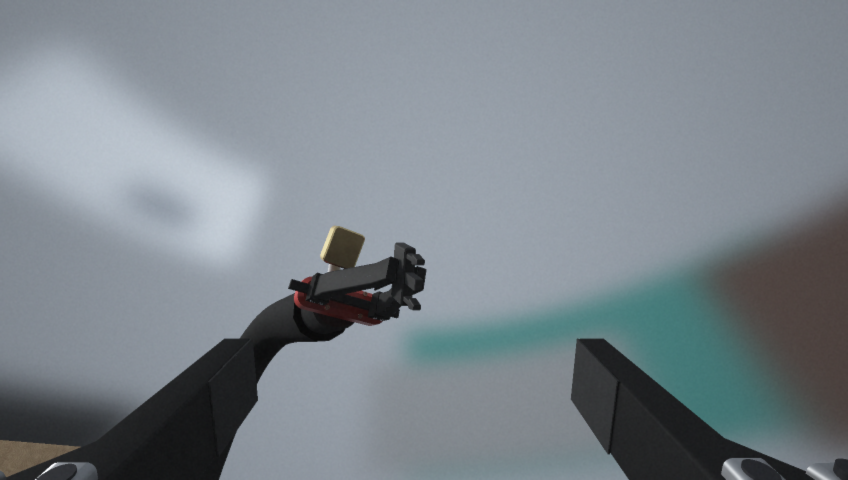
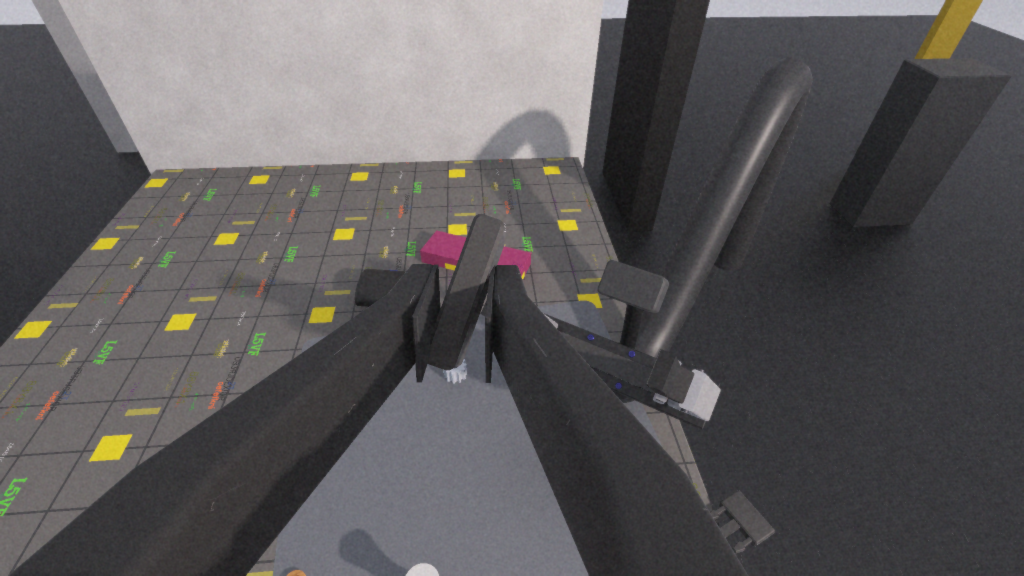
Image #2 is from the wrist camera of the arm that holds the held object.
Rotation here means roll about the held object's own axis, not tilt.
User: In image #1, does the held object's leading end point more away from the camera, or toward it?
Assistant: toward

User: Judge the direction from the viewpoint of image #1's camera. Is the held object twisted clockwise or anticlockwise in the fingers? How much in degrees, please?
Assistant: anticlockwise, 18.7°

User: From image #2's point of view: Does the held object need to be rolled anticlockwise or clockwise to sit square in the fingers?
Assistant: anticlockwise

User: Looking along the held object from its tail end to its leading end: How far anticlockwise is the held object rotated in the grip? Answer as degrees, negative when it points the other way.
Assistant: -18.7

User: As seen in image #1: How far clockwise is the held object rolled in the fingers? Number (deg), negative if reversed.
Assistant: -18.7
